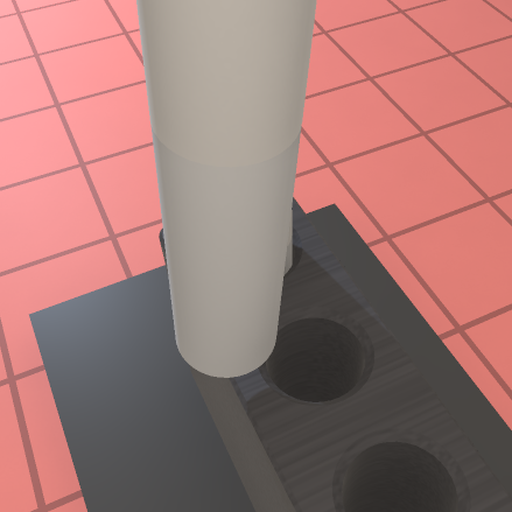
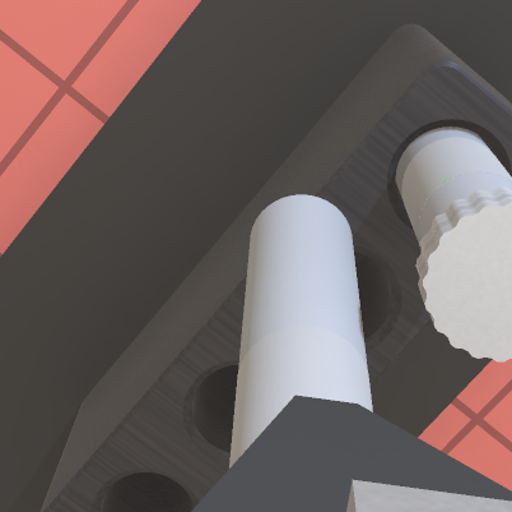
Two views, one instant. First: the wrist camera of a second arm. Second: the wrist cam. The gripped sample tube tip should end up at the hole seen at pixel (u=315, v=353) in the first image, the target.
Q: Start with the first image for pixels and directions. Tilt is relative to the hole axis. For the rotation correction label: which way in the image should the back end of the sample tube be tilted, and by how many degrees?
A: Left, 5°
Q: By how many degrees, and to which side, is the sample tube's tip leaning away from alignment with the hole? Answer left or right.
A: 5 degrees, left
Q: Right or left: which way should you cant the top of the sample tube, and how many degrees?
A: Left, 5 degrees
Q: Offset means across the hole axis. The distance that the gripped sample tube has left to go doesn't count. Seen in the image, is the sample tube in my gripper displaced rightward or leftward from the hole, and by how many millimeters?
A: Leftward, 18 mm
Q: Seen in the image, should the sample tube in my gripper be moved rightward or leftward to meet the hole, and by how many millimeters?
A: Rightward, 18 mm
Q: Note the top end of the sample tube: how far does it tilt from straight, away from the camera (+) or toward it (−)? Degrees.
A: -3°
